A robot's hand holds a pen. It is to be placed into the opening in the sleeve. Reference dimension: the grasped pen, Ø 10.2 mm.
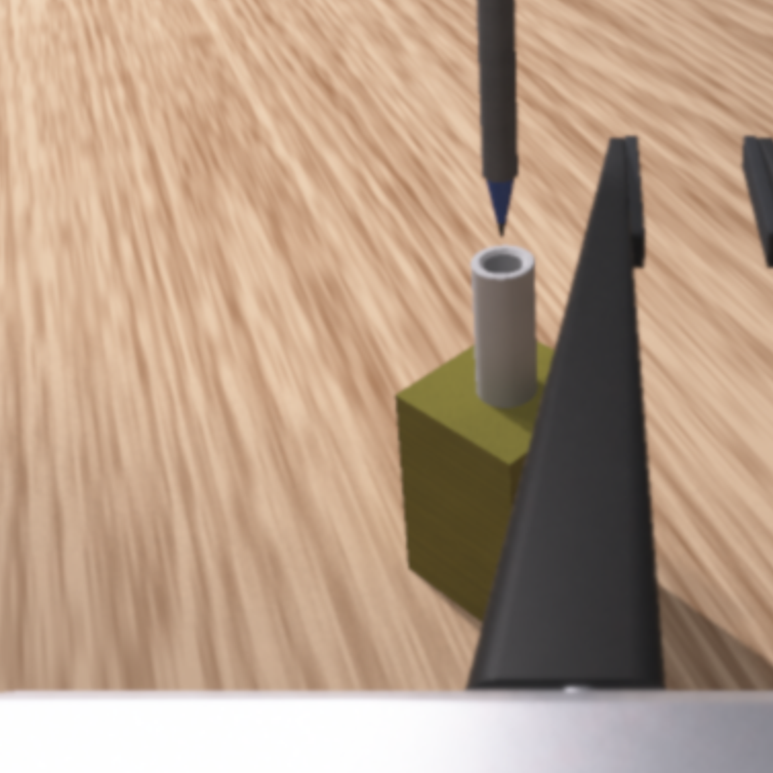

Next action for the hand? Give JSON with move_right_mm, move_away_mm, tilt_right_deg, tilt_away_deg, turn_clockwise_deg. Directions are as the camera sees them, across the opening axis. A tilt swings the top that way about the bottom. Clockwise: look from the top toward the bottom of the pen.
{"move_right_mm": 0.1, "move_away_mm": 0.1, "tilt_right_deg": 0, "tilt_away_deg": 0, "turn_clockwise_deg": 0}
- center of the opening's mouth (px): x=502, y=261
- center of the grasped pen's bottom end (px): x=501, y=236
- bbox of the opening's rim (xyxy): [482, 250, 523, 271]
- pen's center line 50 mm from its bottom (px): x=497, y=73
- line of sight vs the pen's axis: 60°
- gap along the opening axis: 8 mm
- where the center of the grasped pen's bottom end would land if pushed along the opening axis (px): x=502, y=261
